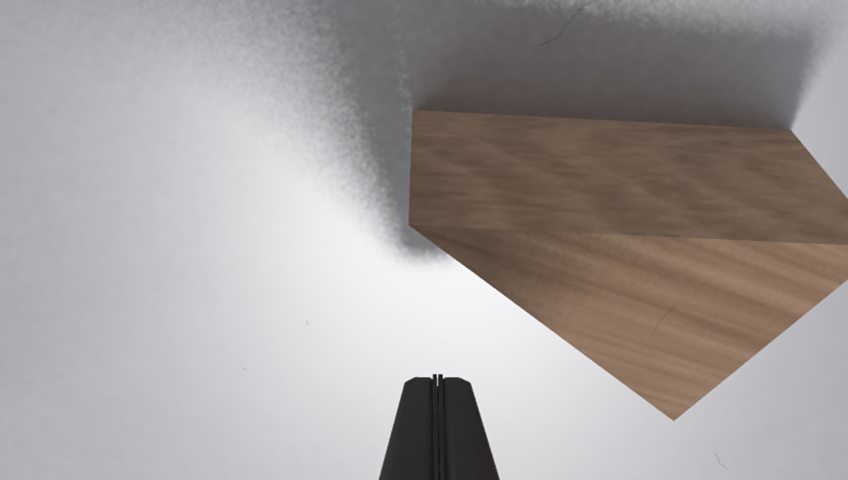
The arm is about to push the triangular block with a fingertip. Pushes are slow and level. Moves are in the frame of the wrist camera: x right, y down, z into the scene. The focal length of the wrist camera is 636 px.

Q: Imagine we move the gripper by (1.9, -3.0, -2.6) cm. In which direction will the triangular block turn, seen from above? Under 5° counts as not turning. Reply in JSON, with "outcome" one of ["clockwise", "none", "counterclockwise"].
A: {"outcome": "clockwise"}
